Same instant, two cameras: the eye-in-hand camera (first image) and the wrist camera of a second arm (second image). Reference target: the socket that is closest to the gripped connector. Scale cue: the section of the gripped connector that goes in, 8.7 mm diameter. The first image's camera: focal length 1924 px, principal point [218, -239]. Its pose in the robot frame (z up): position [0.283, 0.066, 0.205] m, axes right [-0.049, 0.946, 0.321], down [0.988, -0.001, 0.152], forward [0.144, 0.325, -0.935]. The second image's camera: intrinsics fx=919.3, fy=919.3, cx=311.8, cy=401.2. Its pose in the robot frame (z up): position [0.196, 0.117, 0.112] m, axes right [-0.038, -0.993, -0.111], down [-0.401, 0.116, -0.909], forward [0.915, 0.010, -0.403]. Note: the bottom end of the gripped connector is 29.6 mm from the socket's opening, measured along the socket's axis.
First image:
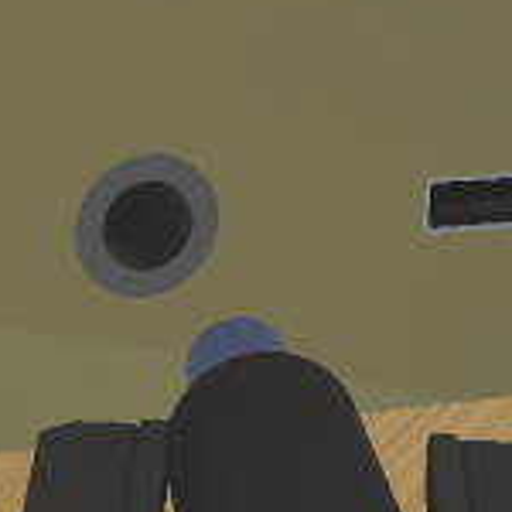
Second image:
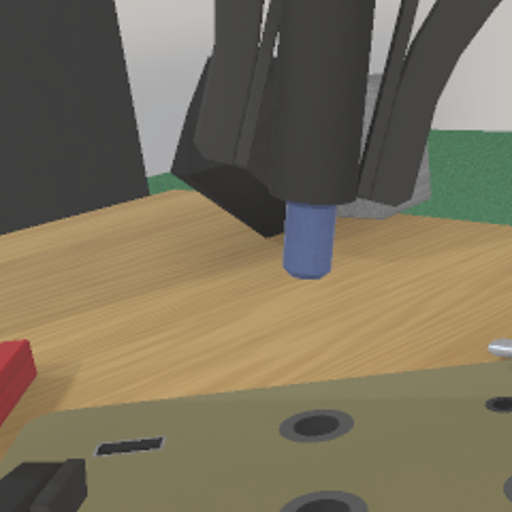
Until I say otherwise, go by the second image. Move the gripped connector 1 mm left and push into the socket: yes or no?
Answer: No. Swing the gripped connector's tail end 11 degrees left, pivoting on its tip. Then make that move, and slide it straight in.
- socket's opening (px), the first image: [147, 225]
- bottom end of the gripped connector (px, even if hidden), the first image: [235, 361]
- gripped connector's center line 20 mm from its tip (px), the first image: [276, 487]
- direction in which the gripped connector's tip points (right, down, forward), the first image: [-0.14, -0.14, 0.98]
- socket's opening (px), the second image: [316, 425]
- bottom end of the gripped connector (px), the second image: [306, 274]
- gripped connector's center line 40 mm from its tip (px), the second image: [325, 31]
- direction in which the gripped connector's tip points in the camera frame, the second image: [-0.08, 0.91, 0.40]
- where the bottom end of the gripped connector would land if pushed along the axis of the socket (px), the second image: [323, 425]
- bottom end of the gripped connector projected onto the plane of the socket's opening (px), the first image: [133, 223]

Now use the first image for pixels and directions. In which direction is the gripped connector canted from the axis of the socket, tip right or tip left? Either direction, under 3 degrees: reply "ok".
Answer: right
